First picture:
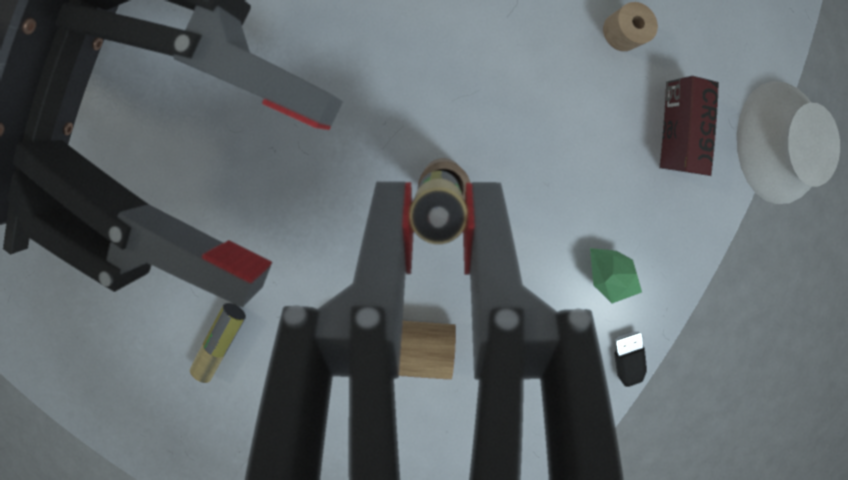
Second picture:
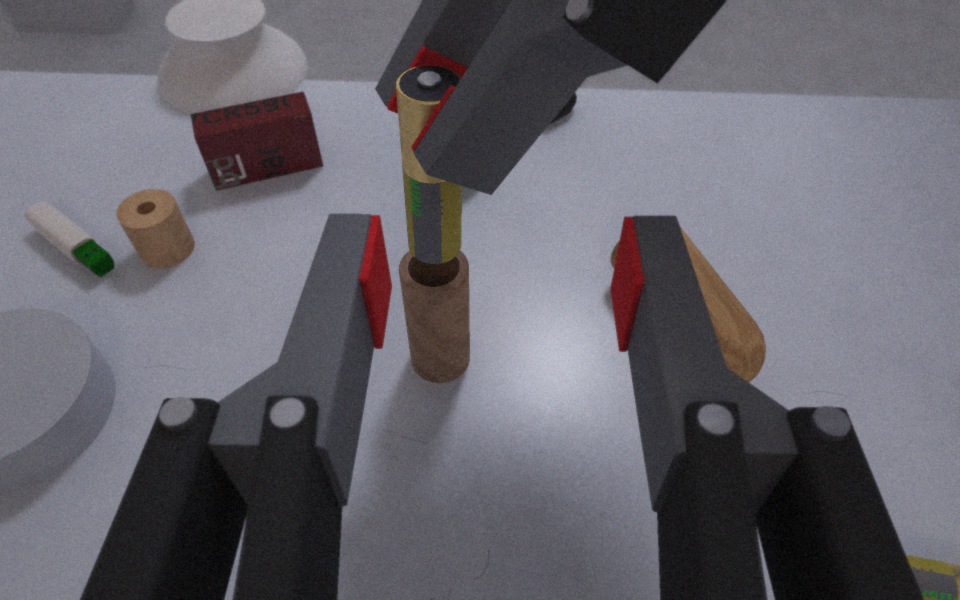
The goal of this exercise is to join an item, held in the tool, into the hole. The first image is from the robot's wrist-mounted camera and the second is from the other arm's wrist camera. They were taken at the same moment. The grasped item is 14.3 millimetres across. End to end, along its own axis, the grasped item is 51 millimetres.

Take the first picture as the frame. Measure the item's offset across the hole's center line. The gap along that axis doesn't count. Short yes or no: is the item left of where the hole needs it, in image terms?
Yes
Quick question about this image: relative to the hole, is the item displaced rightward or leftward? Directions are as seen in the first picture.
It's displaced leftward.
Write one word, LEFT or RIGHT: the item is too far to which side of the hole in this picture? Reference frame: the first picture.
LEFT
